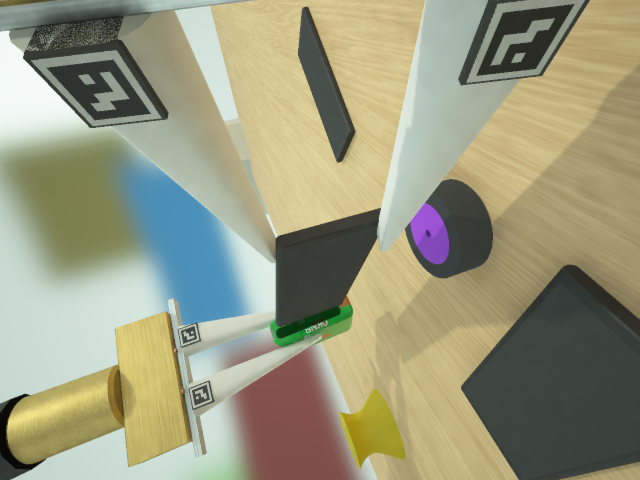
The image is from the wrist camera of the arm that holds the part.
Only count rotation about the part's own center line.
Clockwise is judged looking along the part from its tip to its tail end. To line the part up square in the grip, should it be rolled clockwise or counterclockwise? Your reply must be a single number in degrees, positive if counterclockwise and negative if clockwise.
17
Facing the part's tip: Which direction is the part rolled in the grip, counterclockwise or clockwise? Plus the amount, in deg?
17° clockwise
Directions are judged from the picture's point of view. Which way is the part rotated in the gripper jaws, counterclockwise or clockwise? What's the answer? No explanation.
Counterclockwise
